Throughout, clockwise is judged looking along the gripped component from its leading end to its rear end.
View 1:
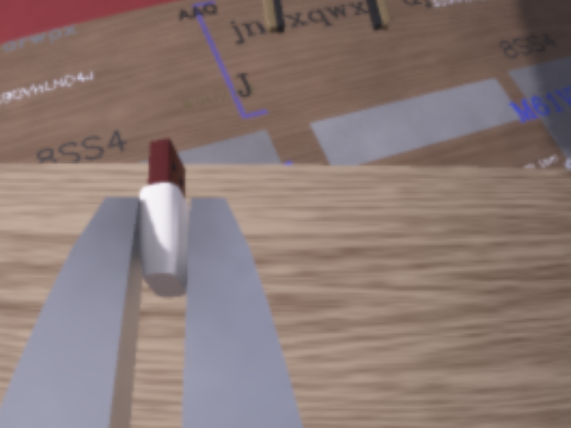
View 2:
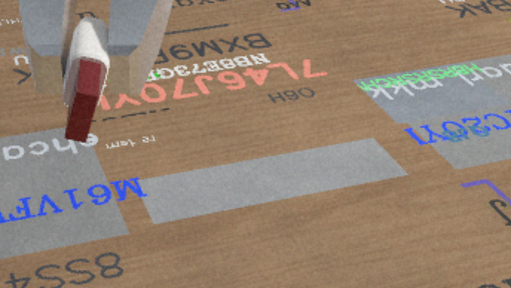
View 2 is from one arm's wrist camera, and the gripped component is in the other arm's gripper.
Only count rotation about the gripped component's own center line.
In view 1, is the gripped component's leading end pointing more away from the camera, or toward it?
away
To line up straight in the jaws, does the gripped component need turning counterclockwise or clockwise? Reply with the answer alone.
counterclockwise
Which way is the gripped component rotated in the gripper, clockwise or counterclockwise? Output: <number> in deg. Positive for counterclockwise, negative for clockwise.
-15
